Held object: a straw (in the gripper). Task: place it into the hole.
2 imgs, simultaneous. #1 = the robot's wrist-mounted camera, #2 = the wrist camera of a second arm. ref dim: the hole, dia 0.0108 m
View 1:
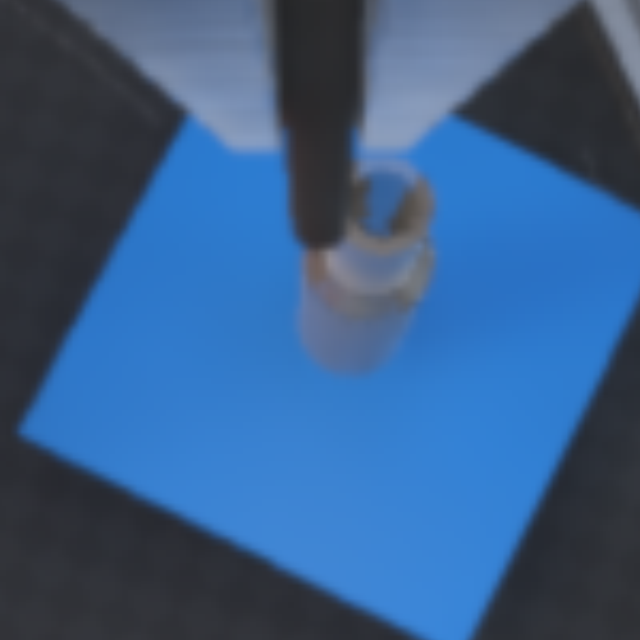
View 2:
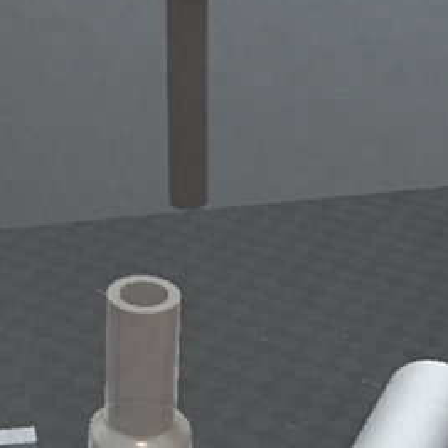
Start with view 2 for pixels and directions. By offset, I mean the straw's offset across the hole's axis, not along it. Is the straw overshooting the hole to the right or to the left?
right

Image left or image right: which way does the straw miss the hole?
Image right

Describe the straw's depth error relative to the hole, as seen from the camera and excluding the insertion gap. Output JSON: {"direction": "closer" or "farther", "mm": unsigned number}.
{"direction": "closer", "mm": 12}

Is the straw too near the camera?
Yes

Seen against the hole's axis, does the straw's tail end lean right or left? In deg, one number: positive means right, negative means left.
-2
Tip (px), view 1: (319, 223)
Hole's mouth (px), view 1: (382, 204)
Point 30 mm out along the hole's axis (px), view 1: (398, 144)
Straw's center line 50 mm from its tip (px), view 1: (319, 77)
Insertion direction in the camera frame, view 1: [-0.03, -0.04, 1.00]
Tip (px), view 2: (188, 201)
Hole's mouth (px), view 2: (143, 293)
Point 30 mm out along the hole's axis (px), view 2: (146, 166)
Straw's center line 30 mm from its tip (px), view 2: (187, 59)
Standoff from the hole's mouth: 28 mm
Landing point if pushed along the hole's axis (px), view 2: (183, 325)
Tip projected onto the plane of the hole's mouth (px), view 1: (315, 270)
